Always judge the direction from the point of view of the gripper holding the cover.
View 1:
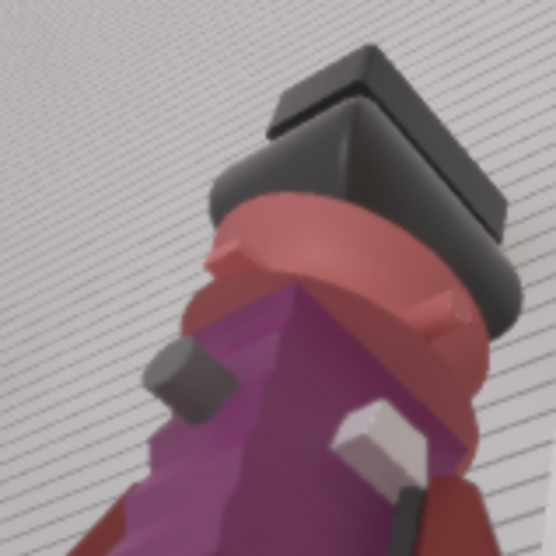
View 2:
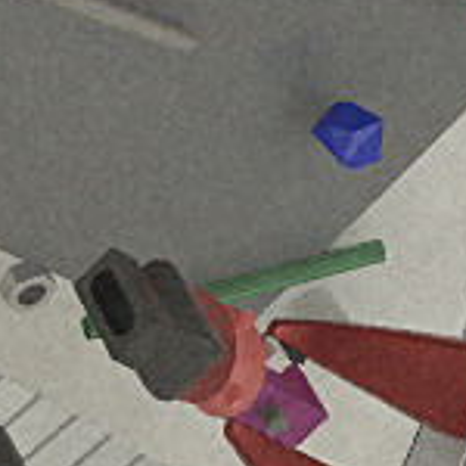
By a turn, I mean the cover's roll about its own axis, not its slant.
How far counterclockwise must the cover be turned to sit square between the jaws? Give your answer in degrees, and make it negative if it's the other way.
-31
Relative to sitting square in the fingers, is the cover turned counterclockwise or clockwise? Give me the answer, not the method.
Counterclockwise
